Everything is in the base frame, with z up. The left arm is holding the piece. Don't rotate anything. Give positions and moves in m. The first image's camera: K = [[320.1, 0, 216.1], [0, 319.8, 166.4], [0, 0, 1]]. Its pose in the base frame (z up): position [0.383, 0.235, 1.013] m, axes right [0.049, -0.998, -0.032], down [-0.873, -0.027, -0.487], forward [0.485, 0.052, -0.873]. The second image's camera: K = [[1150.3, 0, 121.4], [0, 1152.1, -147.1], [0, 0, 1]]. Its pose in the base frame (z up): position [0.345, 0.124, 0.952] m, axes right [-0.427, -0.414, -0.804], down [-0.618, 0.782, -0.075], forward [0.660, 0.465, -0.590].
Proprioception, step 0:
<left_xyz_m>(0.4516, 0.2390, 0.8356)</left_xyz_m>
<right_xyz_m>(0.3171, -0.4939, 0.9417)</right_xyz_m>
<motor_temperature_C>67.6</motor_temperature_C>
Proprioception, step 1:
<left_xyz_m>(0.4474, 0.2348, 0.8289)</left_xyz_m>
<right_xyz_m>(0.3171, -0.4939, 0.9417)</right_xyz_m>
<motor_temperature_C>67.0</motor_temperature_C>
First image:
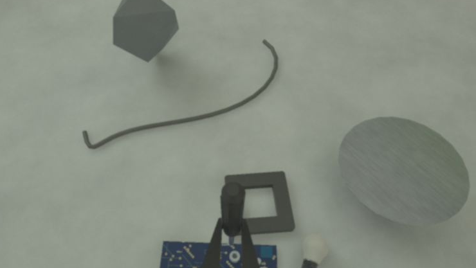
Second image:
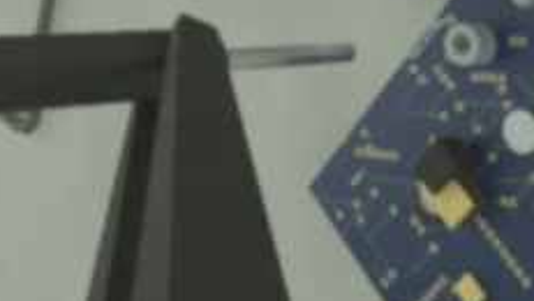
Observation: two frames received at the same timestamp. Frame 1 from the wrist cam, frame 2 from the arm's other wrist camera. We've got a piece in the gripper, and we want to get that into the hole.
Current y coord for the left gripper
0.2348 m
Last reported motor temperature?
67.0 C
